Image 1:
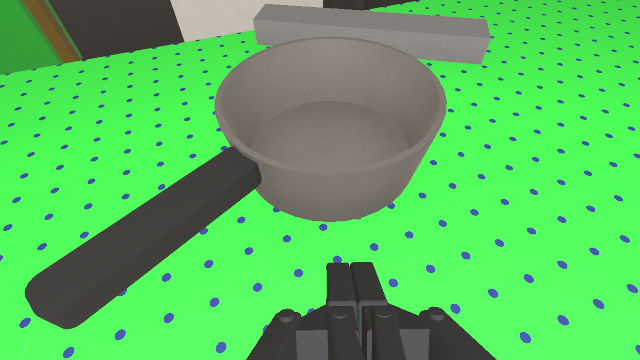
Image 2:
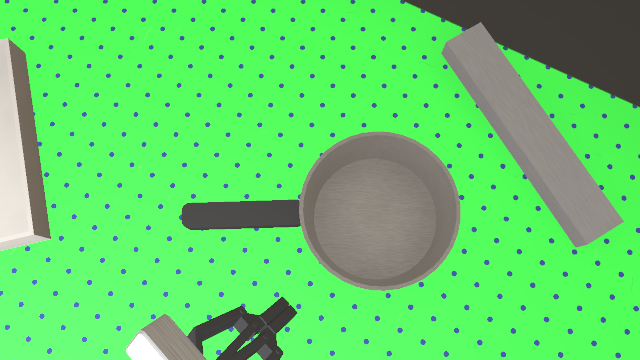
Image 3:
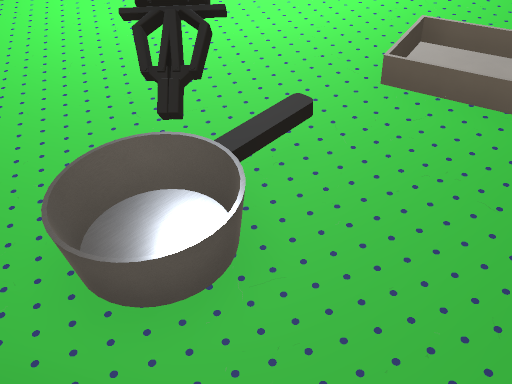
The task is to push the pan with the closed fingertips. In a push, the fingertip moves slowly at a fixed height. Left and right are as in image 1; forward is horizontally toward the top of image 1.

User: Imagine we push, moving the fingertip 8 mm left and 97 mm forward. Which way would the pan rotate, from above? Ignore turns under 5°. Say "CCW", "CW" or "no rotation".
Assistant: no rotation

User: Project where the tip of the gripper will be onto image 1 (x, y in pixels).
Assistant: (326, 130)

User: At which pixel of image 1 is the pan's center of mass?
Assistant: (322, 136)

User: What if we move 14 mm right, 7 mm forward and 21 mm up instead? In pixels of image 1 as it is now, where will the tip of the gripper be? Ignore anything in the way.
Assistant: (389, 244)

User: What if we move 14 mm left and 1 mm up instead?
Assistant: (316, 284)

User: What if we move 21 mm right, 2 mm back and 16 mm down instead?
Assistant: (395, 303)
